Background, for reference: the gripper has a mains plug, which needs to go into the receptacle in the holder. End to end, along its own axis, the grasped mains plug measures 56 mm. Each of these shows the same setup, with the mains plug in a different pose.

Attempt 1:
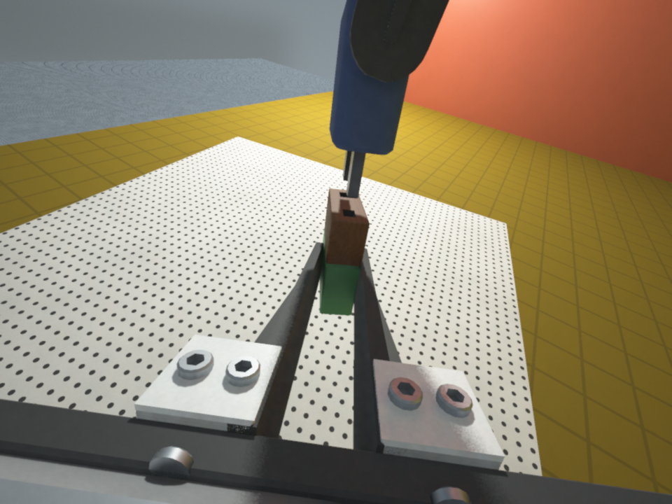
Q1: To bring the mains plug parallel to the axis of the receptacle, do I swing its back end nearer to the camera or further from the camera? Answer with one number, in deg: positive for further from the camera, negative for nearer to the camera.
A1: 0
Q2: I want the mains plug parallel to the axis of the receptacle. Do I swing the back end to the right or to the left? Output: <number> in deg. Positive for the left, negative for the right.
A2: 0
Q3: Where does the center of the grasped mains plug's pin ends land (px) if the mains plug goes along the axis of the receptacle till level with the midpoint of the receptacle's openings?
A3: x=346, y=203
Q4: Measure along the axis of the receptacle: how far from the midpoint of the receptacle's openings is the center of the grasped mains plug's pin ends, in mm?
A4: 7 mm

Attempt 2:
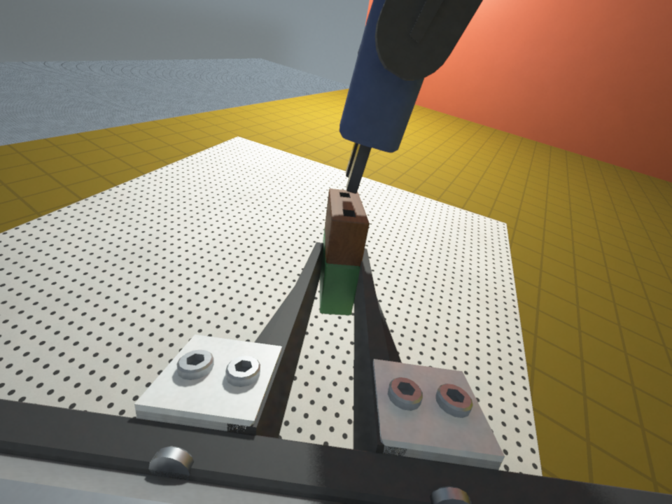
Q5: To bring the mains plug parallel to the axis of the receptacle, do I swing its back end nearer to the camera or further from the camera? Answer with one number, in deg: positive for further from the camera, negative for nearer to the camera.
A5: -2
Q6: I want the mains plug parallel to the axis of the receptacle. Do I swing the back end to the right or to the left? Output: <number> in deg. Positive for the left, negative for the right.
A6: +8
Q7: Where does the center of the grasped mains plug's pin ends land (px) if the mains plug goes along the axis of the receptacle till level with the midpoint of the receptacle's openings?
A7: x=347, y=203
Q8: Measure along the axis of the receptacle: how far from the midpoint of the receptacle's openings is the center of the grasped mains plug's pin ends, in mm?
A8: 9 mm

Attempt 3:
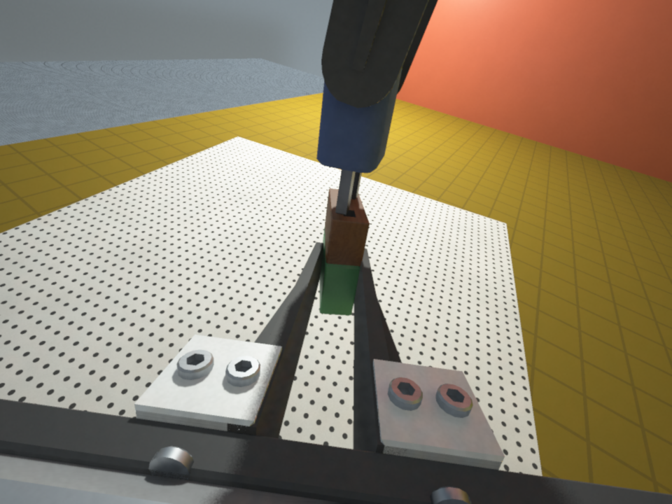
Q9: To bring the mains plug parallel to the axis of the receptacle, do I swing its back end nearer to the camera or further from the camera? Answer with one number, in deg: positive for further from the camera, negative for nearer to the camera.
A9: -2
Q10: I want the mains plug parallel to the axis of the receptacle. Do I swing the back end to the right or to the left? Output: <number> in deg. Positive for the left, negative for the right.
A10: 0
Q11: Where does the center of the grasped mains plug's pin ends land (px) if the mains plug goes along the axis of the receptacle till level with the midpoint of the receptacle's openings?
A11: x=347, y=205
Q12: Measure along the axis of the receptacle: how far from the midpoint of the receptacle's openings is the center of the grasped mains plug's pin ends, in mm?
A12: 1 mm

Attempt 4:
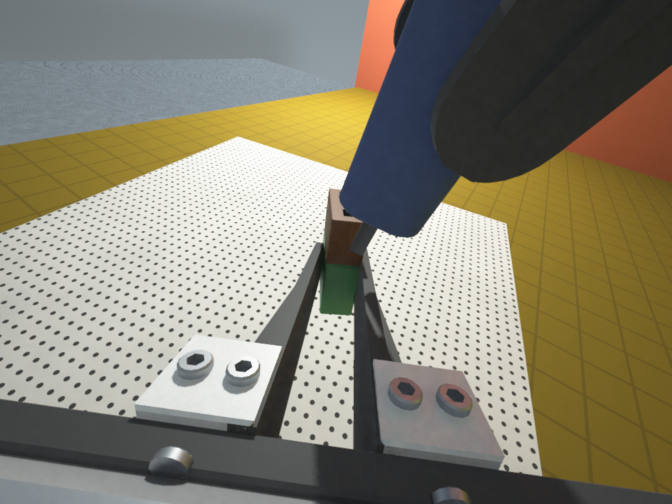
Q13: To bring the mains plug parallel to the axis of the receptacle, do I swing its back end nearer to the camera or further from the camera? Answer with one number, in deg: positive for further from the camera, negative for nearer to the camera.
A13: +18
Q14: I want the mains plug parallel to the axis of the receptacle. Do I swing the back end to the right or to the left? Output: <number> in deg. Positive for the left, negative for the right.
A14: +12
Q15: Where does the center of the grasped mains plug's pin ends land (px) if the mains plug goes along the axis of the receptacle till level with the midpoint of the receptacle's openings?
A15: x=364, y=237
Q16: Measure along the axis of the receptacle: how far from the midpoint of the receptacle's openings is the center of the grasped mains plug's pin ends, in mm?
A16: 5 mm

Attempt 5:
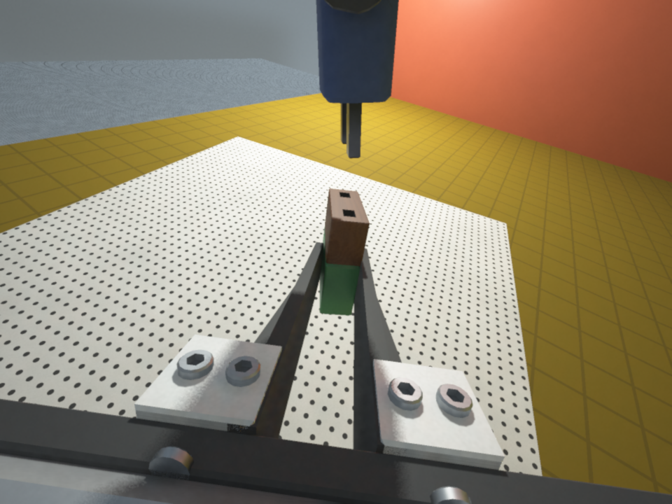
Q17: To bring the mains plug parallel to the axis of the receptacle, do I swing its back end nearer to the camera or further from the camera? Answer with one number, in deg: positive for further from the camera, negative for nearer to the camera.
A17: +4
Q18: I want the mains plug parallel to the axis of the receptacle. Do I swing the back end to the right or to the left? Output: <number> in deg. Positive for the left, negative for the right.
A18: -8
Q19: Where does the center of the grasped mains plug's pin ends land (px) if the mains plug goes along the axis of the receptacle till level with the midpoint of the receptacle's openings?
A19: x=341, y=202
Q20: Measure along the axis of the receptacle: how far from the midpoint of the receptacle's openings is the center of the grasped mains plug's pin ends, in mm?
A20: 22 mm

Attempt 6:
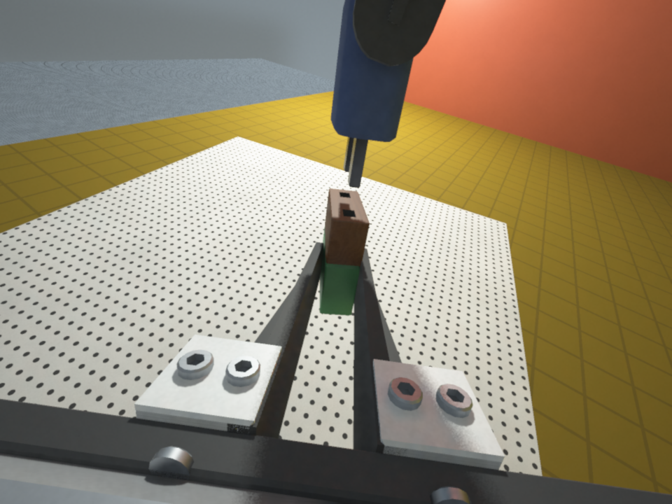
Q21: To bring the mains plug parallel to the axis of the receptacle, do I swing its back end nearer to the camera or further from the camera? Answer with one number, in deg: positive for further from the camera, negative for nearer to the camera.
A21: 0
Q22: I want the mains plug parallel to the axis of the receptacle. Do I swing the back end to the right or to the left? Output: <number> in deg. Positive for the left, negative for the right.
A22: 0
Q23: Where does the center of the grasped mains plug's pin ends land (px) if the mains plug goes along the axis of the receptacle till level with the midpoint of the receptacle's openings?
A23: x=346, y=203
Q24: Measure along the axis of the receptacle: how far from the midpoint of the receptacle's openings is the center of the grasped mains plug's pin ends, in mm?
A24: 11 mm

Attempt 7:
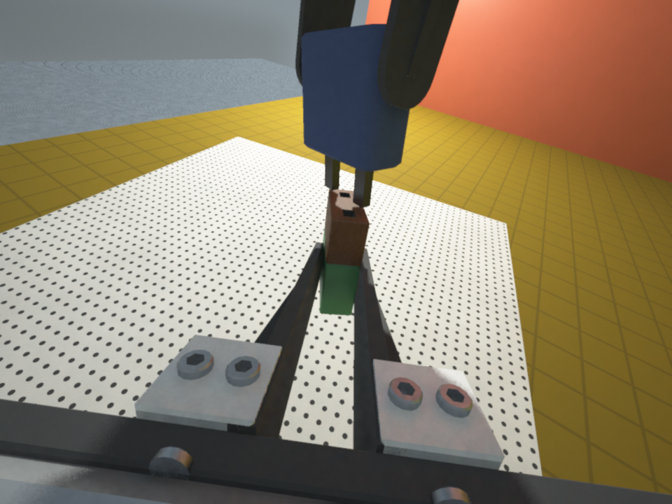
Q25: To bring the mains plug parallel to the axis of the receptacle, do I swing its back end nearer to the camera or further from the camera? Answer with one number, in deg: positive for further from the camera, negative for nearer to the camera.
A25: +4
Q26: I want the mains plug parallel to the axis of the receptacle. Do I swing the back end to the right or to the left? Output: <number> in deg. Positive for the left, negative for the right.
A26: -5
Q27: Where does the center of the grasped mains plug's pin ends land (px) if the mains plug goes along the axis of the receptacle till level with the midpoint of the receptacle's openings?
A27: x=345, y=198
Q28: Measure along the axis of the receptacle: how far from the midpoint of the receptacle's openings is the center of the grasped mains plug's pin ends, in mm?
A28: 1 mm
